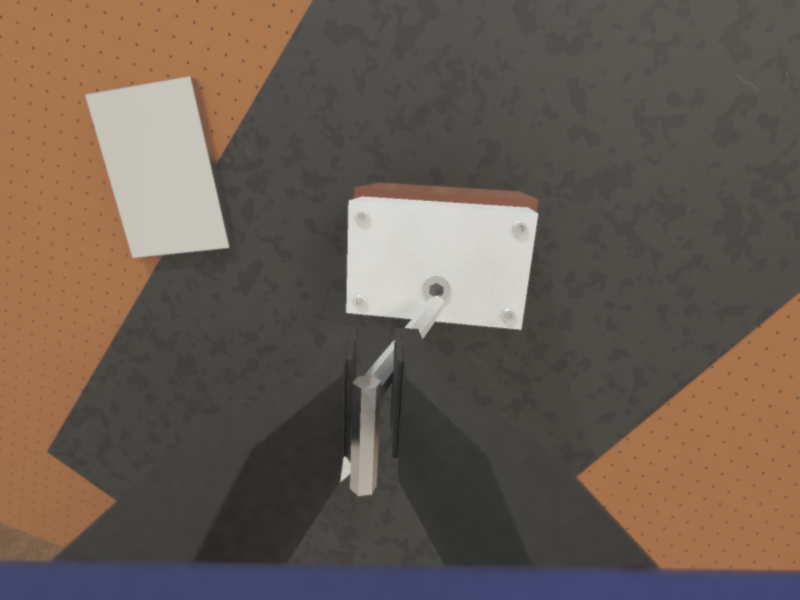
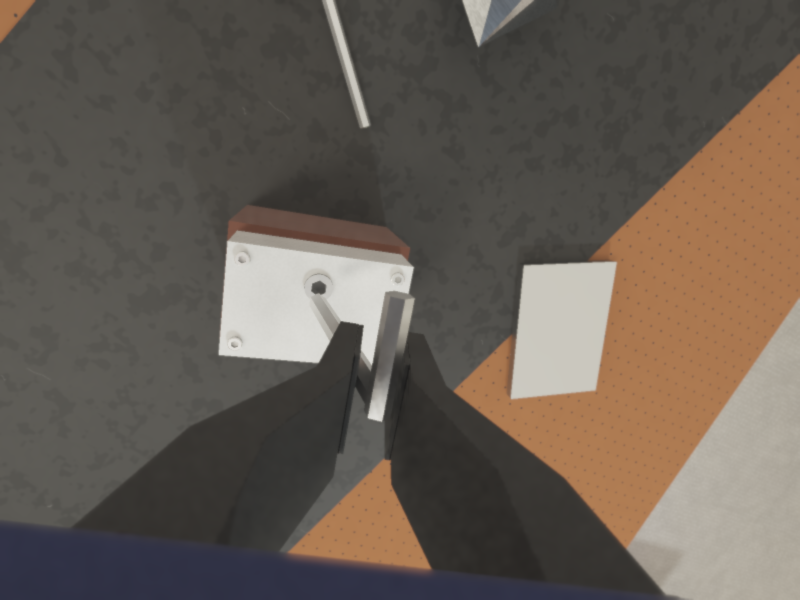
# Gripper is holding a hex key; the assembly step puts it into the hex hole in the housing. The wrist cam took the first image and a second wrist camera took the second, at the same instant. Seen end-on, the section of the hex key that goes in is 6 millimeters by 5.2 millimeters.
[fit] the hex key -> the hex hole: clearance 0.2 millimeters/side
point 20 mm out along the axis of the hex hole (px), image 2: [320, 305]
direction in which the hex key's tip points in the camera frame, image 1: [0.30, -0.28, 0.91]
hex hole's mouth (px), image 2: [318, 288]
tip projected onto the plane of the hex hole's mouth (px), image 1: [439, 290]
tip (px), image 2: [317, 301]
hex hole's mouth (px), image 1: [436, 290]
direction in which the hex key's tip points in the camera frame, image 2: [-0.36, -0.31, 0.88]
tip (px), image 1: [436, 303]
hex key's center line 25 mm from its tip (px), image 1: [418, 327]
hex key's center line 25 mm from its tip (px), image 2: [333, 328]
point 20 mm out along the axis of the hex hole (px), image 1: [433, 306]
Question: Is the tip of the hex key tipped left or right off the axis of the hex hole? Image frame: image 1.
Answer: right
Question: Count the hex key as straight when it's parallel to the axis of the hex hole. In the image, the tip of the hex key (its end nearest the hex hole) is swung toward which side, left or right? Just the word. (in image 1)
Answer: right
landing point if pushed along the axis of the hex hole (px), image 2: [316, 287]
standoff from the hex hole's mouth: 16.2 mm
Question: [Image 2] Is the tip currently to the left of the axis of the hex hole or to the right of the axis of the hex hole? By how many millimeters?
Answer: 1.0 mm left
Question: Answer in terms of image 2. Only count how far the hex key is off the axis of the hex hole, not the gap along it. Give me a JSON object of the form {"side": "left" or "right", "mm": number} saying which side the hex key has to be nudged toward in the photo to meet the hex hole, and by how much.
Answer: {"side": "right", "mm": 1.0}
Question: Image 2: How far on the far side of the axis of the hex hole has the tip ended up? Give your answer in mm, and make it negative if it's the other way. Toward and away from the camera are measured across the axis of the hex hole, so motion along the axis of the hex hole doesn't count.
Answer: -0.3
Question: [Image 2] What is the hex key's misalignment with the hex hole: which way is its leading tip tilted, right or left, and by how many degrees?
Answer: Left, 10 degrees
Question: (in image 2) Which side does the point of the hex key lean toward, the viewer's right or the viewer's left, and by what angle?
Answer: The viewer's left, 10°
